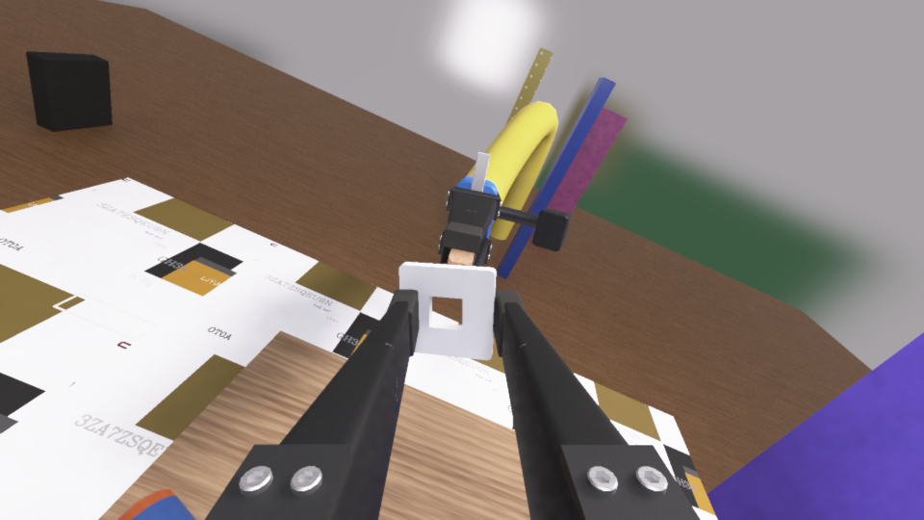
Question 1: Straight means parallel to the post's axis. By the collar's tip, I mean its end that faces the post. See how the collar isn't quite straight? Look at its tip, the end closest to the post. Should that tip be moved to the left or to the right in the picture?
Left
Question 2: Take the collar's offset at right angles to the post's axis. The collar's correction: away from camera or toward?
Toward the camera.
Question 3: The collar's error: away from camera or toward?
Away from the camera.
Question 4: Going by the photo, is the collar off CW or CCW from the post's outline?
It's off 10.1° CCW.
